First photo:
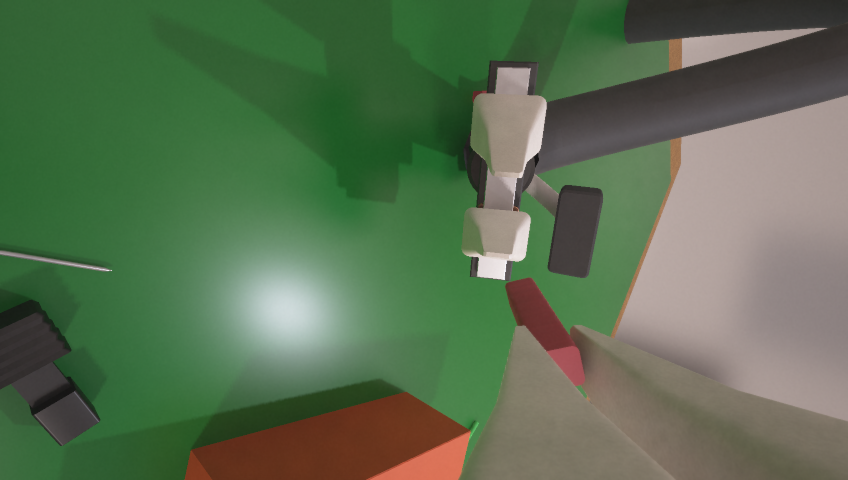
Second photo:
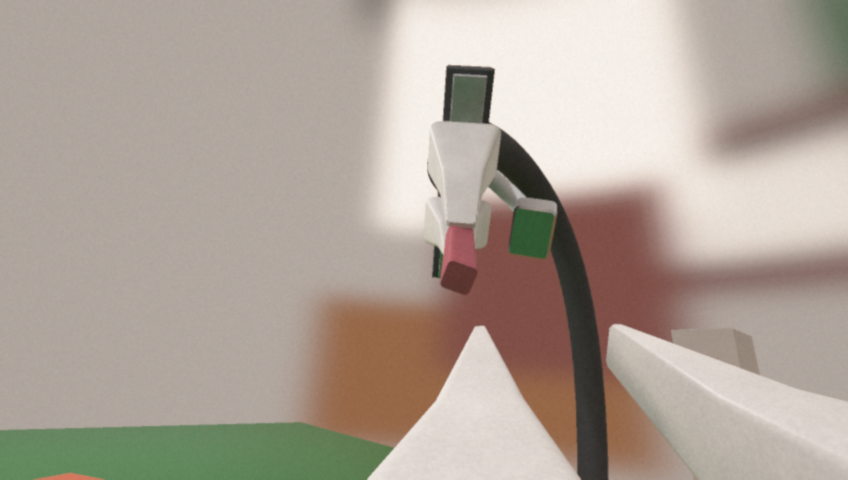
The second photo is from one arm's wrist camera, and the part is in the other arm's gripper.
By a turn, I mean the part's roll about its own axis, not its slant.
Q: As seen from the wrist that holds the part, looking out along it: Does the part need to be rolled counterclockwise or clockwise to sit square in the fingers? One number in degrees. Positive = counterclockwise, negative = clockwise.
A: -16

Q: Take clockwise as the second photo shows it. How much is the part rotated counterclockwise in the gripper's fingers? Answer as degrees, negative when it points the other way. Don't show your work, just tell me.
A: -16

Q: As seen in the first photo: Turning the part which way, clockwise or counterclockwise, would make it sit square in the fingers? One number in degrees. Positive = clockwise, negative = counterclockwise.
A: 16

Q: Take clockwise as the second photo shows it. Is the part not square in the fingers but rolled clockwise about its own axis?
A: yes
